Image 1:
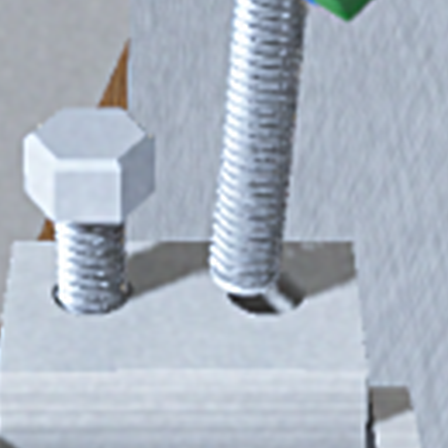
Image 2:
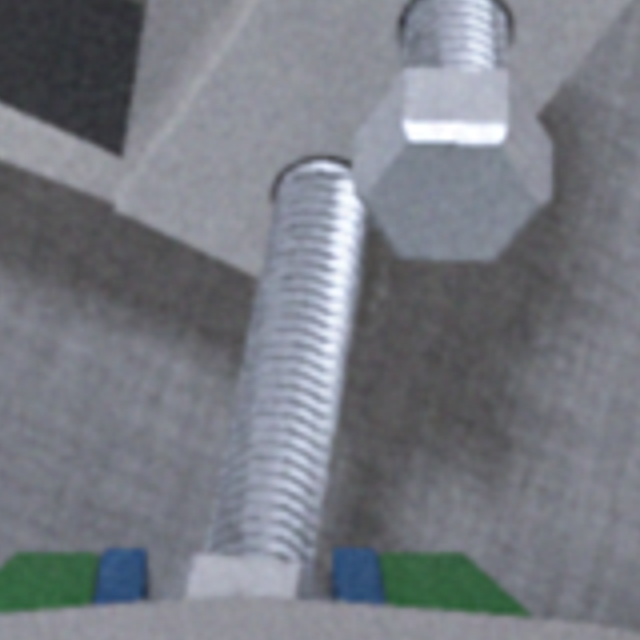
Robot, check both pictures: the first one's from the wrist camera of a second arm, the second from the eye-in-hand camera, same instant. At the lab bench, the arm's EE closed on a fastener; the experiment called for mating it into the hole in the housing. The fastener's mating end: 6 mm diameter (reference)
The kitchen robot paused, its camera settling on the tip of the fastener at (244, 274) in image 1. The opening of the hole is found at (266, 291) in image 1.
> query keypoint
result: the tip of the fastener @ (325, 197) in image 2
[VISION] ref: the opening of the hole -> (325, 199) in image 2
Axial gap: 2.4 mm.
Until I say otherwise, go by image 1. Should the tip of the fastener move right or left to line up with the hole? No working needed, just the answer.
Right
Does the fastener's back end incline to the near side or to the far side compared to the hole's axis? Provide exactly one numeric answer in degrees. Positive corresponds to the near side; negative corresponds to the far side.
+2
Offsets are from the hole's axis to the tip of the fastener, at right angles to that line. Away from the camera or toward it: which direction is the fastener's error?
Toward the camera.
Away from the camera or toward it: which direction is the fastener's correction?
Away from the camera.
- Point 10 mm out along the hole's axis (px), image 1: (268, 188)
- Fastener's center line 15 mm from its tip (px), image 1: (259, 121)
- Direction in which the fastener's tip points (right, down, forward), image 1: [-0.08, 0.93, 0.37]
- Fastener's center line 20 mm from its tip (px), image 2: (281, 438)
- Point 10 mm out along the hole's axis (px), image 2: (316, 308)
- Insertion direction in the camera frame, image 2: [0.07, -0.75, 0.65]
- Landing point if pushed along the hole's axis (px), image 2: (327, 172)
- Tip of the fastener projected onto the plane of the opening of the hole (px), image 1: (244, 298)
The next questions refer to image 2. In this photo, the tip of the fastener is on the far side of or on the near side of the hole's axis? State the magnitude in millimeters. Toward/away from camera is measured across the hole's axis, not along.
2.1 mm to the near side
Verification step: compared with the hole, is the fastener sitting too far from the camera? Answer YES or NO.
NO
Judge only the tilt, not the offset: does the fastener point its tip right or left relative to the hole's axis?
Right
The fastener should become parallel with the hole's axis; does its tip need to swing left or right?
Left
